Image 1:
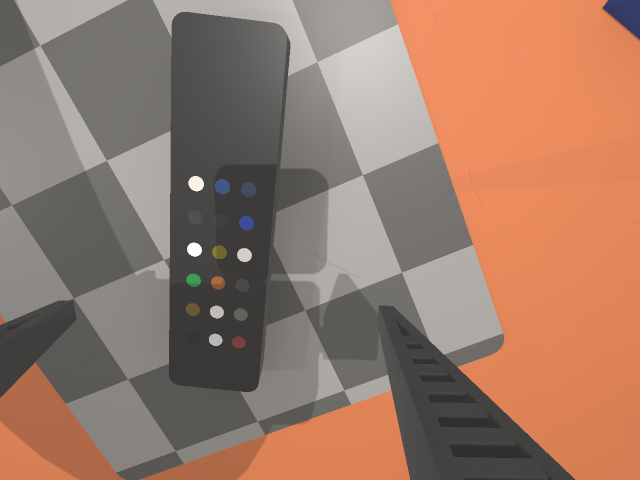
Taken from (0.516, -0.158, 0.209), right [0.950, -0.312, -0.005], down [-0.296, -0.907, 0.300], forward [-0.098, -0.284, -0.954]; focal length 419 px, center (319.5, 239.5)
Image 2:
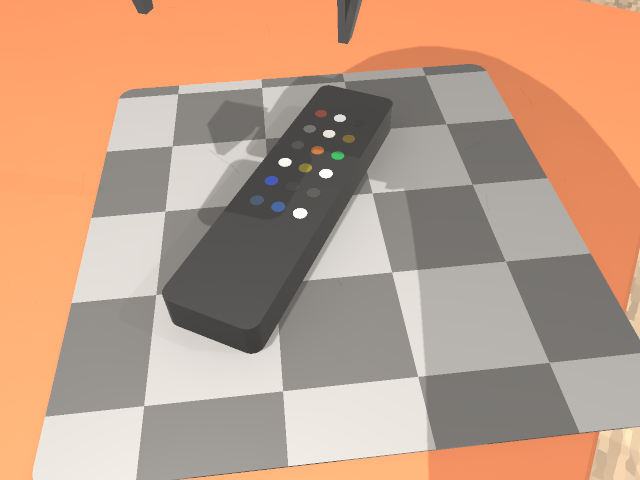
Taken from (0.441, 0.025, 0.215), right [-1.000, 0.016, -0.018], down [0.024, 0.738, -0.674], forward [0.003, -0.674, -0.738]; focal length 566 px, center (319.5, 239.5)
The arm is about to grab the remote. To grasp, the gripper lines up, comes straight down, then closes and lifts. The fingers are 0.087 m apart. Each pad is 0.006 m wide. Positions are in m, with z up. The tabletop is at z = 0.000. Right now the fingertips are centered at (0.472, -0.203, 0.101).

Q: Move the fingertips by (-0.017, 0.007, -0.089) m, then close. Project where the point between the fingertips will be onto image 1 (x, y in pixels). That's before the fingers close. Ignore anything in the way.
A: (229, 225)

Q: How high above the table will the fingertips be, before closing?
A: 0.012 m

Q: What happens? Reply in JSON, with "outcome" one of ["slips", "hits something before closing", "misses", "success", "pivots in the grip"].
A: {"outcome": "success"}
